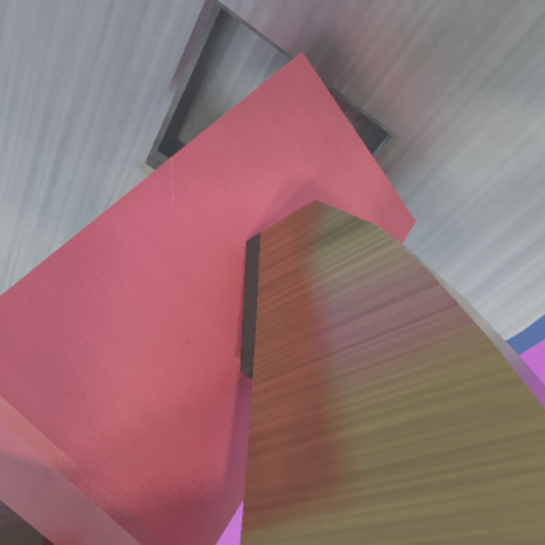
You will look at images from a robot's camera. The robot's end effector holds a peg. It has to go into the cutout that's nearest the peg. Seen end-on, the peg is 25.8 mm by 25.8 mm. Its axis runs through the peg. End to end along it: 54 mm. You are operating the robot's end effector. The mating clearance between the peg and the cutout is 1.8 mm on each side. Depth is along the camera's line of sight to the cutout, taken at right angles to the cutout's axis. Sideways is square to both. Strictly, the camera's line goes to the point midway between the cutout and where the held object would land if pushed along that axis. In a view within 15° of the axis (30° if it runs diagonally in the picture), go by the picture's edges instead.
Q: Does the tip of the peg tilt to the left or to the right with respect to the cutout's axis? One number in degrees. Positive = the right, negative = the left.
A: 8
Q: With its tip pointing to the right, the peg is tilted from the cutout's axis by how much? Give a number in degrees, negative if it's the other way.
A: 8
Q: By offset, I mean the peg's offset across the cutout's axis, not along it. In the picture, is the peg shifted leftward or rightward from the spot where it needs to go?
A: It's shifted rightward.
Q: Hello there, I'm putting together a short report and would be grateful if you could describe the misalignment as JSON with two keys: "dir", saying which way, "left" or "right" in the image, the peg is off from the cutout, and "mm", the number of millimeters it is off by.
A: {"dir": "right", "mm": 7.1}
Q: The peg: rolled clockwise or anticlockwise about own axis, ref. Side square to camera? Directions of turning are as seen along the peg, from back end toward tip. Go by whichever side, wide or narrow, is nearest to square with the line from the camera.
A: Clockwise
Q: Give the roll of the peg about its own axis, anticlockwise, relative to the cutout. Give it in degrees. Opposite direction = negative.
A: -18
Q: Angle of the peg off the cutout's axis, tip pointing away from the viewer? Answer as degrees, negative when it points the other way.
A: -8
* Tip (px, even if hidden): [298, 177]
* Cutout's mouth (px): [256, 154]
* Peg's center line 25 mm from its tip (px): [202, 282]
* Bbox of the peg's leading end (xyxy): [200, 59, 409, 265]
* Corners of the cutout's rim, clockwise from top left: [211, 5], [391, 139], [289, 265], [141, 166]
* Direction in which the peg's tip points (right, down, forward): [0.46, -0.65, 0.60]
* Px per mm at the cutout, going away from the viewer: 5.6
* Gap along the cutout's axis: 4.6 mm
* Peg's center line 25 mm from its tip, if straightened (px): [238, 284]
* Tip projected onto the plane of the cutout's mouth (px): [307, 162]
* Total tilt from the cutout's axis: 12°
